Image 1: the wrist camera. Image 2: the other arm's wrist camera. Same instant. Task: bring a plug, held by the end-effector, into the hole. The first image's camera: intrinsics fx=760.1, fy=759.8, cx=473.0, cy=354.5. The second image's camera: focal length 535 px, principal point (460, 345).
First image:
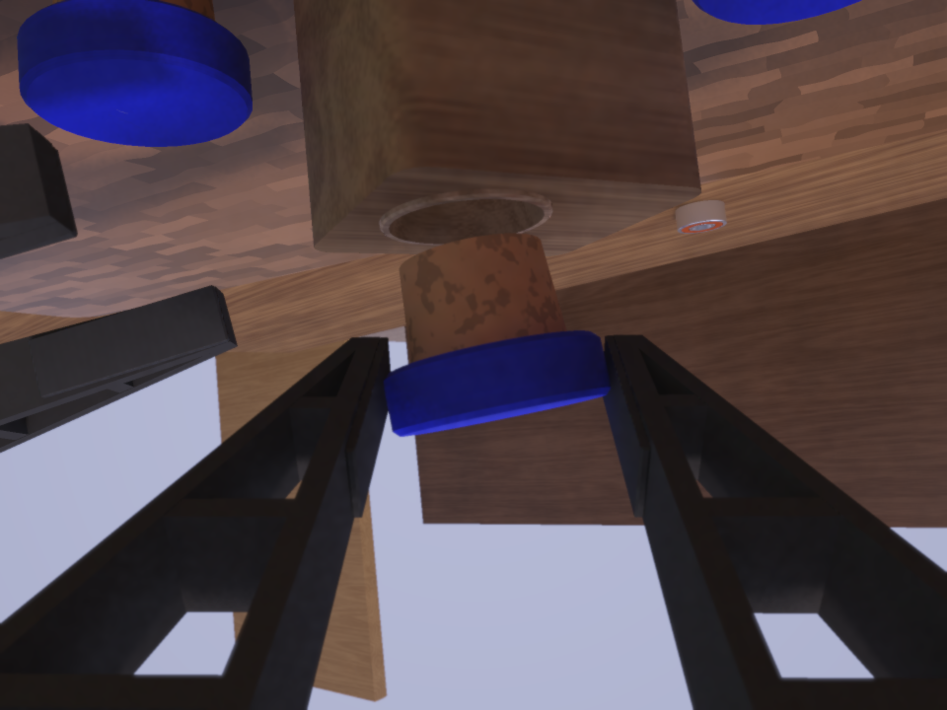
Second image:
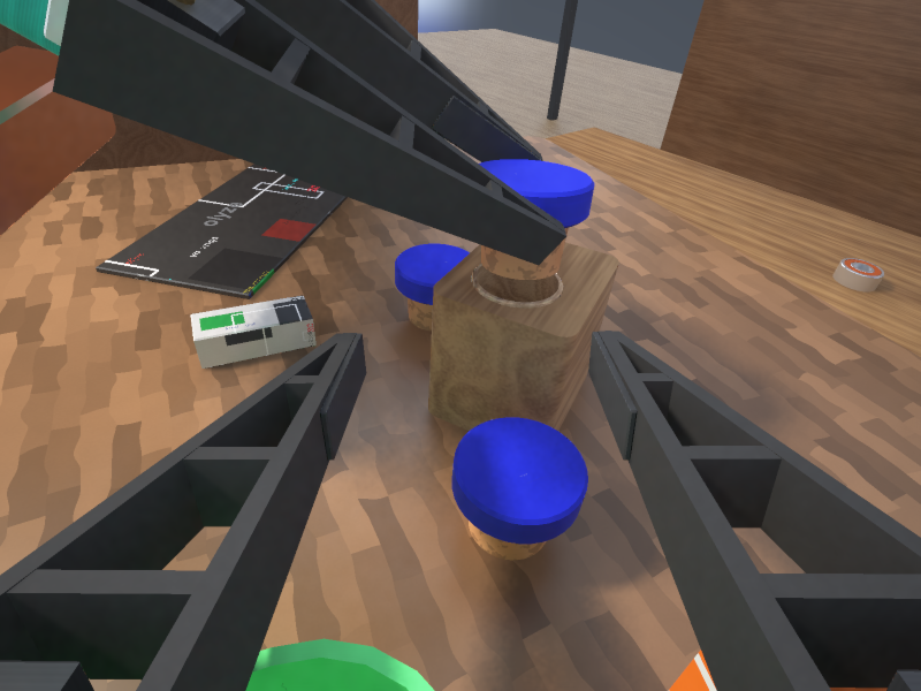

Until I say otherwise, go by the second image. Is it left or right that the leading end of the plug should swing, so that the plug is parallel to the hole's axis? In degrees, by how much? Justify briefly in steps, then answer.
Leading end at (519, 262)
20 mm back along its center line: (527, 201)
If it were straight, that would be at (529, 204)
The difference has a component of 2.5 px left
At about 3.35 px/mm, that's 2.5 / 3.35 = 0.7 mm
Its rear end leans asin(0.7 / 20) = 2° that way, so its leading end points right
=> Left, 2°
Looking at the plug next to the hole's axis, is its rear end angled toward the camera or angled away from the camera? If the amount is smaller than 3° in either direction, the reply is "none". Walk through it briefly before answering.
If it were straight, the plug would be seen about 61° from end-on
It's seen about 67° from end-on
Its rear end leans 67 - 61 = 6° away from the camera, so its leading end points toward the camera
=> Away
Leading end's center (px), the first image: (470, 257)
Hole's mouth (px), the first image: (466, 223)
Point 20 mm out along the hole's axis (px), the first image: (478, 336)
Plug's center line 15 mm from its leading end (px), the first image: (487, 341)
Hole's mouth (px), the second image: (517, 279)
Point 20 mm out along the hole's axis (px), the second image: (526, 222)
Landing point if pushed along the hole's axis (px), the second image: (517, 279)
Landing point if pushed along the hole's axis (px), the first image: (466, 223)
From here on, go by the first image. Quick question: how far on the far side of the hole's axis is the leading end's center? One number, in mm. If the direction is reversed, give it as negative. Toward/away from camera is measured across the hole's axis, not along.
0.0
